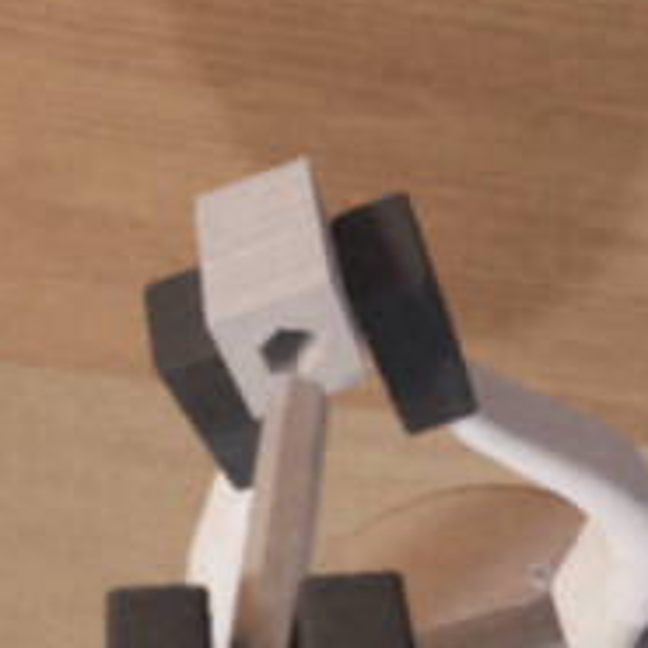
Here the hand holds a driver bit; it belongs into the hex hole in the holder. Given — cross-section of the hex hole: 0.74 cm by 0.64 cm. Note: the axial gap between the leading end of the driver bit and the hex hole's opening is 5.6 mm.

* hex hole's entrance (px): [290, 352]
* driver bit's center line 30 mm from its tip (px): [269, 612]
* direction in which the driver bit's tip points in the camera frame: [0.12, -0.78, 0.62]
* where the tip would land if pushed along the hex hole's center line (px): [294, 362]
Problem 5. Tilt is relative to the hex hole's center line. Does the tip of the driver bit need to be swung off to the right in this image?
No.
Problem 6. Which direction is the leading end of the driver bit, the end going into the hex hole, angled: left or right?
right
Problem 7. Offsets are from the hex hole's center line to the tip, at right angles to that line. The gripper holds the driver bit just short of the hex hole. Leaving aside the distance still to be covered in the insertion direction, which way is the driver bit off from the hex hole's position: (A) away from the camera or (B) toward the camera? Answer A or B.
A
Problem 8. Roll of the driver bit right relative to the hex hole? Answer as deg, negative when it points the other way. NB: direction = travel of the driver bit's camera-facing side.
0.9
